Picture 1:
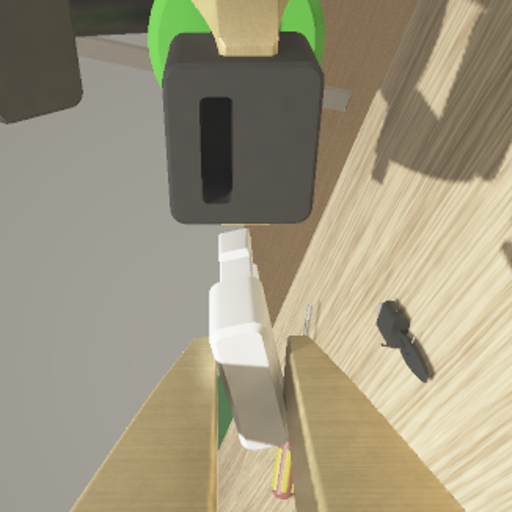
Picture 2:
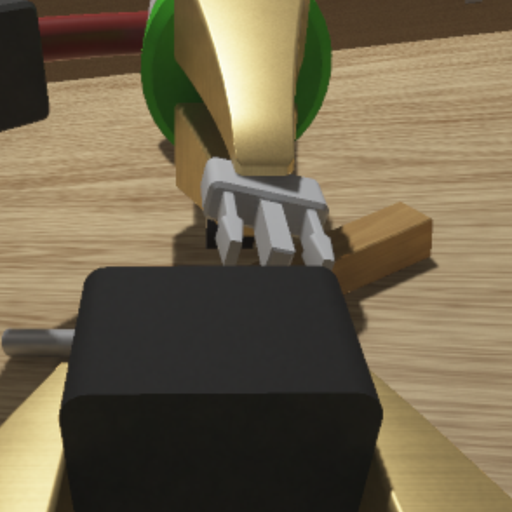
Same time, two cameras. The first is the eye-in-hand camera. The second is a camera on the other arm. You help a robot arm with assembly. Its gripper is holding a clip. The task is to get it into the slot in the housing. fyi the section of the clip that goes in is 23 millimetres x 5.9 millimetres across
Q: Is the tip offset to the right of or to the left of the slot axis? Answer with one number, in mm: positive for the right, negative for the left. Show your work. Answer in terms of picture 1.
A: Tip at [244, 275], slot at [216, 153]
Gap along the axis ≈ 29.1 mm
Pushed straight in, it lands at [239, 211]
Its miss has a component of 20.8 px to the right
Scale that way ≈ 4.25 px/mm
Offset = 20.8 / 4.25 = 4.9 mm
Answer: 4.9
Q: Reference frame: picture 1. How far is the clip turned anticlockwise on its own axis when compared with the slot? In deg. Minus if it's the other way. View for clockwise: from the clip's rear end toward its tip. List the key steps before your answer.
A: Across its tip, its midline runs from [230, 278] to [258, 272]
Matched to the slot, that would run from [230, 275] to [258, 275]
So it's rolled about 13° anticlockwise
Answer: 13
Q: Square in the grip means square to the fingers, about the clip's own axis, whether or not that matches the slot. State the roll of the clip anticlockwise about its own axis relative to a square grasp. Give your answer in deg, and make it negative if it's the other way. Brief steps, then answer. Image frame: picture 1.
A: Across its tip, its midline runs from [230, 278] to [258, 272]
Square in the fingers, that would run from [230, 275] to [258, 275]
So it's rolled about 13° anticlockwise
Answer: 13
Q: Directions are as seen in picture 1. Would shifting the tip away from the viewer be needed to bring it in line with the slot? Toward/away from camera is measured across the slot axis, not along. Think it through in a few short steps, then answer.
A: Picture 1: tip at [244, 275], slot at [216, 153]
Picture 2: tip at [279, 264], slot at [211, 329]
Let g be the gap along the axis, d the offset away from picture 1's camera, and s the offset to the right in picture 1
s ≈ 4.9 mm
In picture 1 it looks 23.7 mm out along the axis: 0.36 g + 0.93 d - 0.04 s = 23.7
In picture 2 it looks 11.4 mm out along the axis: 0.58 g - 0.1 d - 0.81 s = 11.4
Solving: g = 29.0 mm, d = 14.5 mm
Answer: no
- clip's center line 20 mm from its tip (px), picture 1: [248, 333]
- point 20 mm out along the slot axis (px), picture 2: [207, 263]
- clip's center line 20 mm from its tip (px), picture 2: [267, 217]
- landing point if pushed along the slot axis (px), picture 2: [300, 357]
